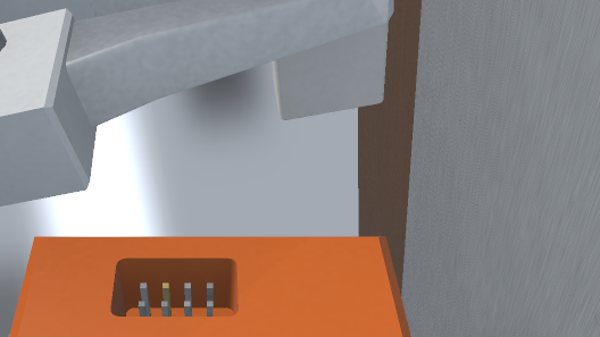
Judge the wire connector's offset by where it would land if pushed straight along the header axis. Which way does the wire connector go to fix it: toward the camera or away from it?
Toward the camera, 29.1 mm.
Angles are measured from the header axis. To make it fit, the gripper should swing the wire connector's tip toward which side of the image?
Left
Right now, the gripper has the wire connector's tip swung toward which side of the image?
Right
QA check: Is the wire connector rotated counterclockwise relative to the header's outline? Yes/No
Yes
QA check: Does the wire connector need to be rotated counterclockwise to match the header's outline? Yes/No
No
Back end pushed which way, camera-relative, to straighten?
Away from the camera.
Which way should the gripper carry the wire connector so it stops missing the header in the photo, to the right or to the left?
It should carry it to the left.
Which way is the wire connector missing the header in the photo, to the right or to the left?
It's missing it to the right.
